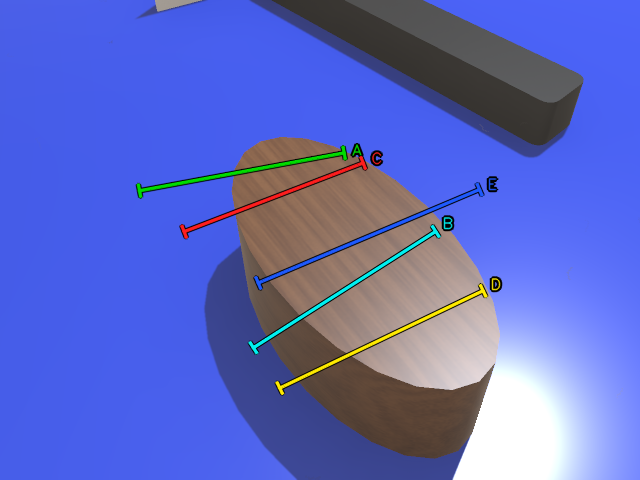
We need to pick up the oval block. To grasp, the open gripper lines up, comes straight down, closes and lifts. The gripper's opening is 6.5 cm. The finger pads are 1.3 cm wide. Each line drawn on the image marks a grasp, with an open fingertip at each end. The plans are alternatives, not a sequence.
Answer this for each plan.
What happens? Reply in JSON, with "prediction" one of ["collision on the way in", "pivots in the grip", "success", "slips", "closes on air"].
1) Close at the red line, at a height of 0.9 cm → {"prediction": "slips"}
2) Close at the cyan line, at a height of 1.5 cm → {"prediction": "success"}
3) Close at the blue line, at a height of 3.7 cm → {"prediction": "closes on air"}
